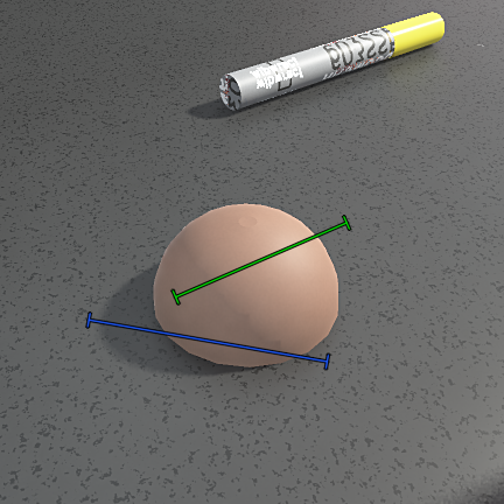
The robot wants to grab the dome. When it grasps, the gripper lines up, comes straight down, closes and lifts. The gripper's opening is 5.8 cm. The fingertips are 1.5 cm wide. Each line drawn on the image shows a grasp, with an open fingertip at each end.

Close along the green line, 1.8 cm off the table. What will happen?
It slips out of the fingers as they lift.
